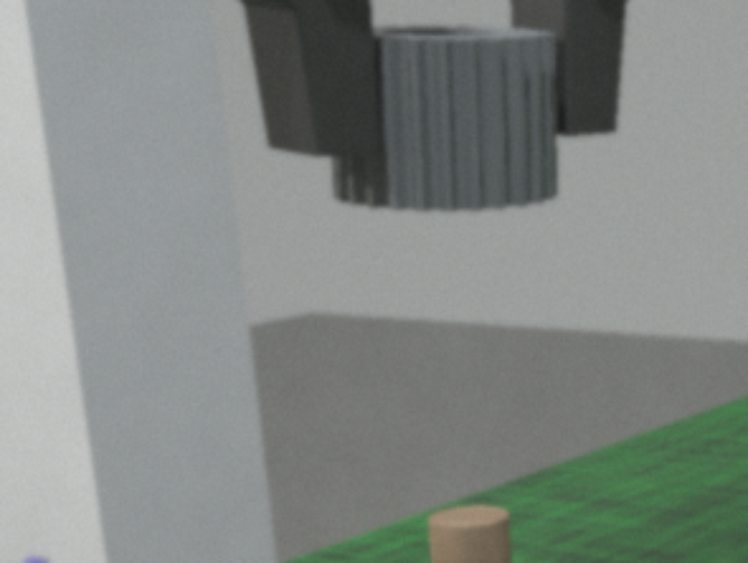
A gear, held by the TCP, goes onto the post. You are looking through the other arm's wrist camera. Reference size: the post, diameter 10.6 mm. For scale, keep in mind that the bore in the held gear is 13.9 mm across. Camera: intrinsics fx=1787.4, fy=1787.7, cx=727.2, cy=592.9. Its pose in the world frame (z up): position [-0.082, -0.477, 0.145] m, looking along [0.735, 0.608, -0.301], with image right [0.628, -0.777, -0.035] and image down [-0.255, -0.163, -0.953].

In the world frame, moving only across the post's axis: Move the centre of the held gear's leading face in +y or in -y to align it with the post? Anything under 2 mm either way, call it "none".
-y
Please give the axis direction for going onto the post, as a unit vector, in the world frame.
[0.00, 0.00, -1.00]
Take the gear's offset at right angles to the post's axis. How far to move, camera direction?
9.2 mm toward the camera.
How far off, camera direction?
9.2 mm too far from the camera.
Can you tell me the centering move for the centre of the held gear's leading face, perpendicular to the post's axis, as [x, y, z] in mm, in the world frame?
[-6.5, -6.5, 0.0]
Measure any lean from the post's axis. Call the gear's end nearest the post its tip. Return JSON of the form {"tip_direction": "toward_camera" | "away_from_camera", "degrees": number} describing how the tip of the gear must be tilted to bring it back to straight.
{"tip_direction": "toward_camera", "degrees": 4}
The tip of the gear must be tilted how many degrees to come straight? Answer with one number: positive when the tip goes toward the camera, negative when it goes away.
+4°
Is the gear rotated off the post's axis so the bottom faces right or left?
Left
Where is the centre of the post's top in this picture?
(468, 516)
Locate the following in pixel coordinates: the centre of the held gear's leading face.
(446, 195)
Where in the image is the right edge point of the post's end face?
(508, 513)
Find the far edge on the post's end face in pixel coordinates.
(467, 506)
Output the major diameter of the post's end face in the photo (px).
80 px
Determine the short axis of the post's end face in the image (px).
20 px
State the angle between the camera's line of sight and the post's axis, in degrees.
75°
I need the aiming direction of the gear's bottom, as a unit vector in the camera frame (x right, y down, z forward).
[-0.02, 0.94, 0.35]
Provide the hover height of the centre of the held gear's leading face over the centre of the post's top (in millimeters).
41.3 mm
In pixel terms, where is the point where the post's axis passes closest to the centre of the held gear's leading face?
(442, 201)
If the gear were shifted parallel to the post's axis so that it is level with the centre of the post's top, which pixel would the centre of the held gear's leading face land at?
(471, 499)
